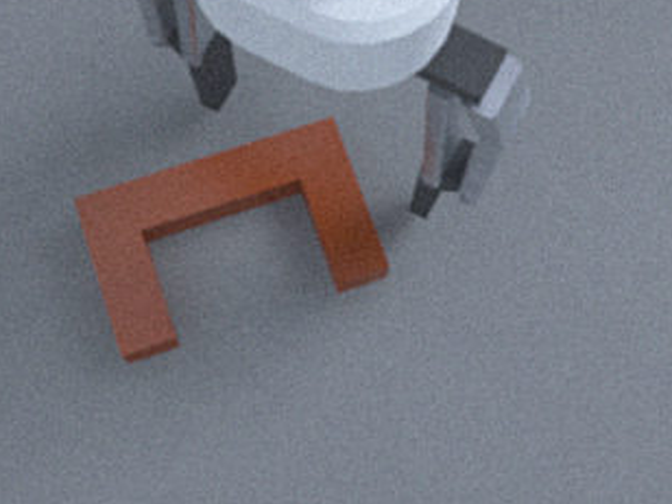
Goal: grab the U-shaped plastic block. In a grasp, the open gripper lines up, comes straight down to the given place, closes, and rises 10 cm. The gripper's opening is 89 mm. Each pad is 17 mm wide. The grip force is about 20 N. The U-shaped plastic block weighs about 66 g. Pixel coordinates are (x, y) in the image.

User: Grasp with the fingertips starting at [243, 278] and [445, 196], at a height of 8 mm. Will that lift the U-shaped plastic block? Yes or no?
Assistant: Yes
